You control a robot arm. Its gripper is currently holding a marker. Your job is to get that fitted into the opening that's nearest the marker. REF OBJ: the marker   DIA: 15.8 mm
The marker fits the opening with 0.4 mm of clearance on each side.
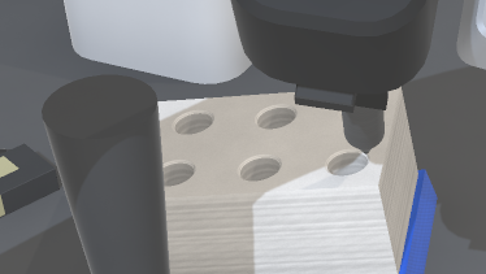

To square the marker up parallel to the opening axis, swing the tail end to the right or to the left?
left
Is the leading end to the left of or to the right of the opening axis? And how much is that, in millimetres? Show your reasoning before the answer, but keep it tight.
Leading end at (366, 152), opening at (347, 162)
Gap along the axis ≈ 5.2 mm
Pushed straight in, it lands at (368, 163)
Its miss has a component of 20.6 px to the right
Scale that way ≈ 2.48 px/mm
Offset = 20.6 / 2.48 = 8.3 mm
Answer: right, 8.3 mm
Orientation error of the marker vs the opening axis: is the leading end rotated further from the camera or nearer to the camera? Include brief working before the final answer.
If it were straight, the marker would be seen about 56° from end-on
It's seen about 22° from end-on
Its tail end leans 56 - 22 = 34° nearer to the camera, so its leading end points further from the camera
Answer: further
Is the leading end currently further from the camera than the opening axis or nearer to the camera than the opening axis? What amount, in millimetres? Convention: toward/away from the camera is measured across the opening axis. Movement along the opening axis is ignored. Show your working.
Leading end at (366, 152), opening at (347, 162)
Gap along the axis ≈ 5.2 mm
Pushed straight in, it lands at (368, 163)
Its miss has a component of 5.6 px nearer to the camera
Scale that way ≈ 1.39 px/mm
Offset = 5.6 / 1.39 = 4.0 mm
Answer: nearer, 4.0 mm
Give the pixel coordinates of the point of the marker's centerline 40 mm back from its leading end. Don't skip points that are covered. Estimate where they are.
(362, 112)
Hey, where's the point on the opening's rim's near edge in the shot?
(349, 173)
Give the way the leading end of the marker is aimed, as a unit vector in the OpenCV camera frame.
[-0.02, 0.27, 0.96]
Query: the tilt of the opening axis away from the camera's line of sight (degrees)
56 degrees
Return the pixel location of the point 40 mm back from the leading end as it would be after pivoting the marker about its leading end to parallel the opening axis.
(347, 67)
